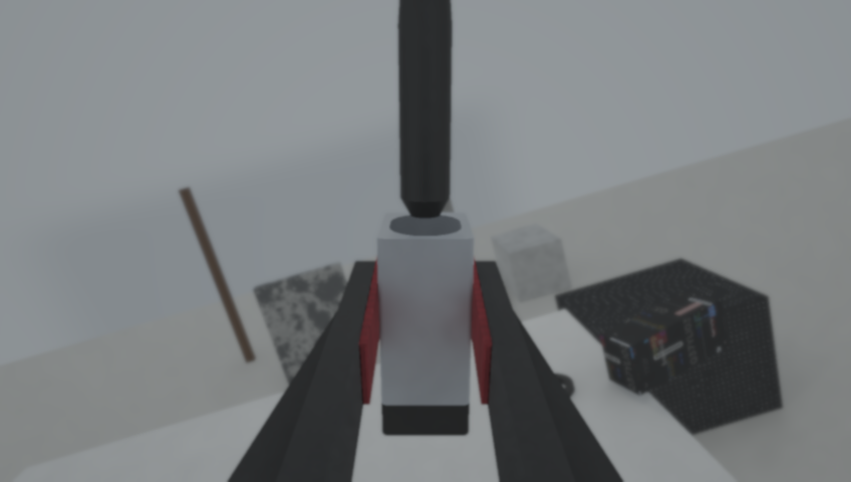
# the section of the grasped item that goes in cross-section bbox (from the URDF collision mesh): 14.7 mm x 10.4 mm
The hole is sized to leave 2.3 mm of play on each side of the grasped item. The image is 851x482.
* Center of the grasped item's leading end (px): (425, 213)
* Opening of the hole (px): (425, 224)
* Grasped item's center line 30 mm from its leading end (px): (425, 65)
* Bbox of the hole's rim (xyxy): [389, 214, 461, 236]
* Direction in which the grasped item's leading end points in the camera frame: [0.00, 0.96, 0.27]
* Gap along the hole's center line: 1.8 mm
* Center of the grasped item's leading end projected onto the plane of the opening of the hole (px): (425, 222)
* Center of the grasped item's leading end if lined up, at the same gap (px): (425, 215)
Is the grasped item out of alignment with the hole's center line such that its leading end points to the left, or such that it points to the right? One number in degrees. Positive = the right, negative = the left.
0
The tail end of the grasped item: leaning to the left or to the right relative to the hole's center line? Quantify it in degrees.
0°
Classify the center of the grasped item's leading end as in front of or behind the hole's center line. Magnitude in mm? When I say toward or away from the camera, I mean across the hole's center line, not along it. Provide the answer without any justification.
Behind, 1.9 mm
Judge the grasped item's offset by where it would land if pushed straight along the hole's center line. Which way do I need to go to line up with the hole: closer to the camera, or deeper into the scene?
Closer to the camera.
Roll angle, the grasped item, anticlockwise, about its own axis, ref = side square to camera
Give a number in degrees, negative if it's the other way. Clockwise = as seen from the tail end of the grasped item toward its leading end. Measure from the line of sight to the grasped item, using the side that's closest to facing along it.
-3
